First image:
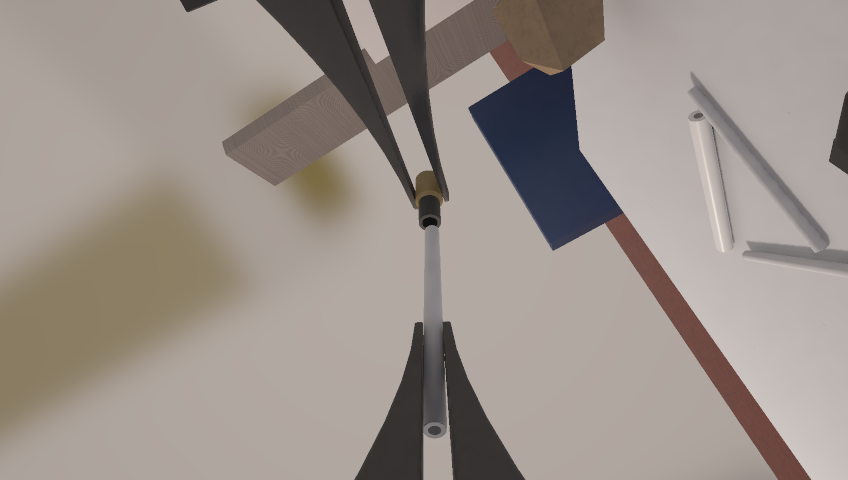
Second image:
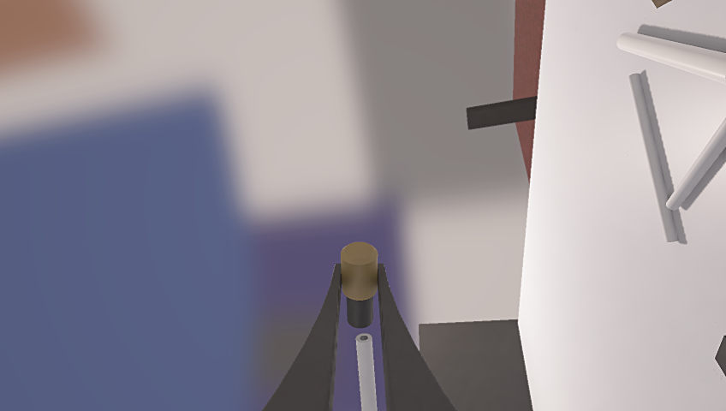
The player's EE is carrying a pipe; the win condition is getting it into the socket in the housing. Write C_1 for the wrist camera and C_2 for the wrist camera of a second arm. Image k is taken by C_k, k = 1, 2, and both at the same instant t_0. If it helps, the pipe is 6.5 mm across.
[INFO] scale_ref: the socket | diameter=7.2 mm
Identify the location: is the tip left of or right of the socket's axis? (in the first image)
Right
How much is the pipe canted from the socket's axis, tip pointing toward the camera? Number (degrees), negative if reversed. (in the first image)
-14.6
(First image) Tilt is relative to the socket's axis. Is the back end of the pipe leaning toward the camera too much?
Yes
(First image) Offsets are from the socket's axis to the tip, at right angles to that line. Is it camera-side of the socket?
Yes.
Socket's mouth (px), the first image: (429, 222)
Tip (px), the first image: (431, 231)
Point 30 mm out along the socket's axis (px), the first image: (431, 271)
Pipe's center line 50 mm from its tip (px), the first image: (432, 298)
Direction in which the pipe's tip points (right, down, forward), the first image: [0.01, -0.49, 0.87]
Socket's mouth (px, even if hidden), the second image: (360, 318)
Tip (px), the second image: (363, 337)
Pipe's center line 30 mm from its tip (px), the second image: (368, 400)
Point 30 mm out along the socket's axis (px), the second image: (360, 369)
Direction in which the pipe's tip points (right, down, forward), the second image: [-0.07, -0.96, -0.26]
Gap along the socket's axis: 8.4 mm
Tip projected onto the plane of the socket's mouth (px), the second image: (363, 322)
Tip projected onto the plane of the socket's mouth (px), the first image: (431, 218)
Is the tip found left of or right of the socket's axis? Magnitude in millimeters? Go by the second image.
Right, 1.4 mm
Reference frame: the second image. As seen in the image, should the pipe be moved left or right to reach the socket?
Left
